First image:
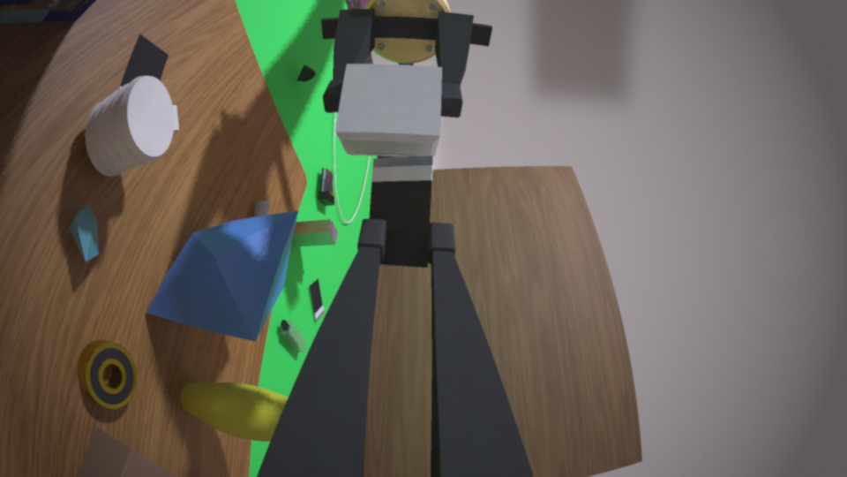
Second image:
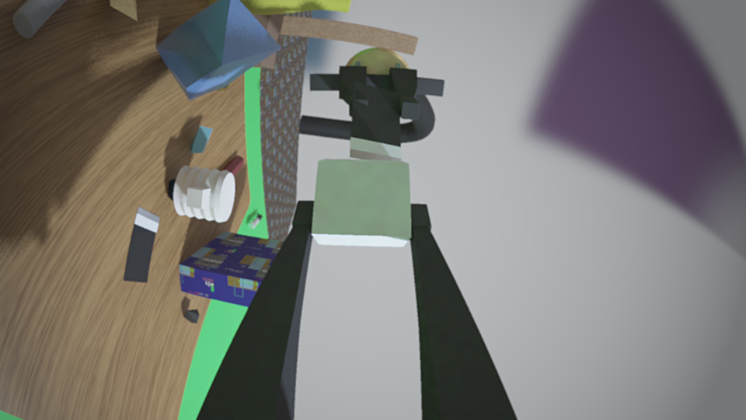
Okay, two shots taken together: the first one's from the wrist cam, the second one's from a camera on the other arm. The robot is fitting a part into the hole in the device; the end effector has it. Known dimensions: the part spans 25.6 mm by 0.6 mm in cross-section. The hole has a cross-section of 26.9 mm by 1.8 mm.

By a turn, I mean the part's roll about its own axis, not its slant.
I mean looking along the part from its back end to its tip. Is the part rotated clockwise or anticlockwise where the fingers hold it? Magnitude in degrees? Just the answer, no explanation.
19 deg anticlockwise
